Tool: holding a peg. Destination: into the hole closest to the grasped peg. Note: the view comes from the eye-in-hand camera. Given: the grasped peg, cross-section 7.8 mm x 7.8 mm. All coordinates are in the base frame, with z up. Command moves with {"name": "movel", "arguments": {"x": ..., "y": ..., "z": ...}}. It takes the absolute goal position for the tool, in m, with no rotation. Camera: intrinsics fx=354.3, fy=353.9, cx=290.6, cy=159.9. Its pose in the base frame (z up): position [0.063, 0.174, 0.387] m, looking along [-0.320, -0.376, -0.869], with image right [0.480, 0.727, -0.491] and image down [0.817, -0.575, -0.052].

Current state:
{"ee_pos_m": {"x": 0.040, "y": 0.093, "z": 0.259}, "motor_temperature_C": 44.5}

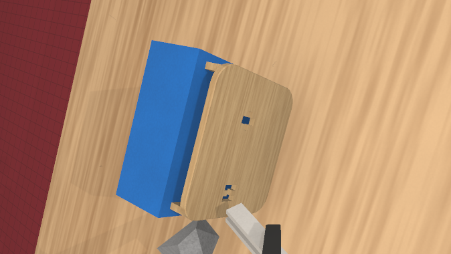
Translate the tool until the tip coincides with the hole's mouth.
{"name": "movel", "arguments": {"x": 0.029, "y": 0.091, "z": 0.253}}
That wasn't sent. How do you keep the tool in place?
{"name": "movel", "arguments": {"x": 0.040, "y": 0.093, "z": 0.259}}
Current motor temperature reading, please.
44.5 C
